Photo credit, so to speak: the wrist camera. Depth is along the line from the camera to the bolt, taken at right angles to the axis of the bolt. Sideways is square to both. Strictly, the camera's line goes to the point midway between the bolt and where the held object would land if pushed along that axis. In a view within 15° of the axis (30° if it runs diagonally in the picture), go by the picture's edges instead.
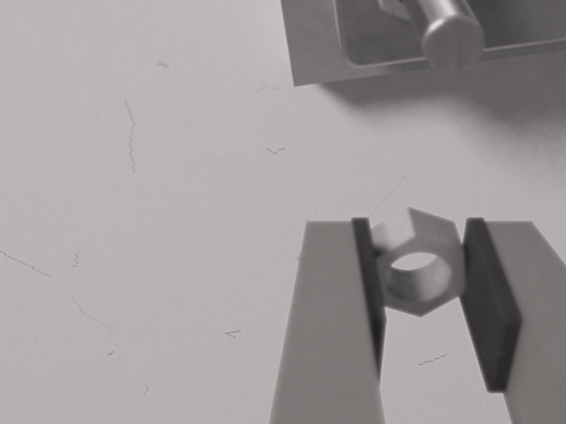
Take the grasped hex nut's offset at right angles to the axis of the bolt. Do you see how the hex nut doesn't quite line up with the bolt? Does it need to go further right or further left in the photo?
It needs to go further right.

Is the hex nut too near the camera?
No

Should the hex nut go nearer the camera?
Yes

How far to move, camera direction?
29 mm toward the camera.
